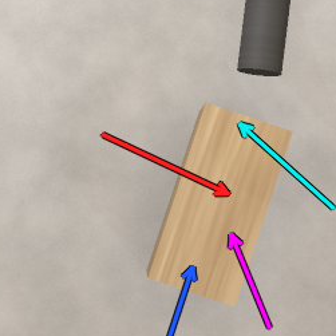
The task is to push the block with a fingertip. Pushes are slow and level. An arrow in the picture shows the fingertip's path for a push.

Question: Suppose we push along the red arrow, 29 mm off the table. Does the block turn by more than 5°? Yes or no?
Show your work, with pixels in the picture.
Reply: The push goes from [103, 135] to [227, 193].
In the picture, it goes mostly right.
The center of mass is at [216, 204].
The push's line passes above the center of mass.
Pushing right, above the center of mass, turns it clockwise.
Answer: Yes
